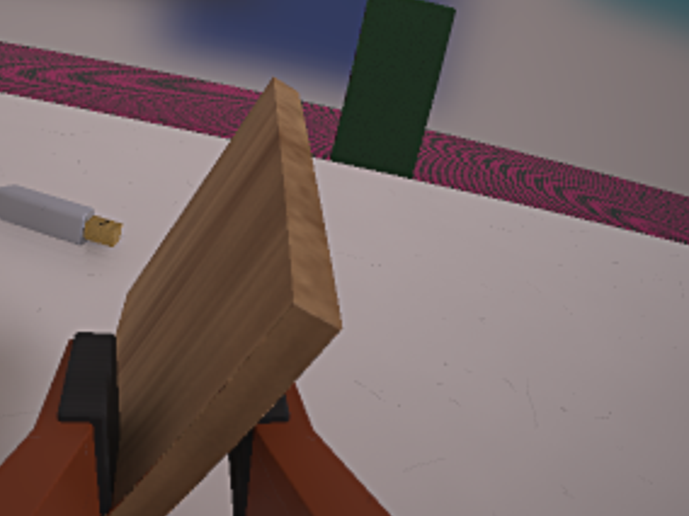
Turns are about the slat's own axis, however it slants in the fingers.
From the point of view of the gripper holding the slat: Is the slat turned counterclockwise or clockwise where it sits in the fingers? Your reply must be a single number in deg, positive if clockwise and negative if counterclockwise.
+30
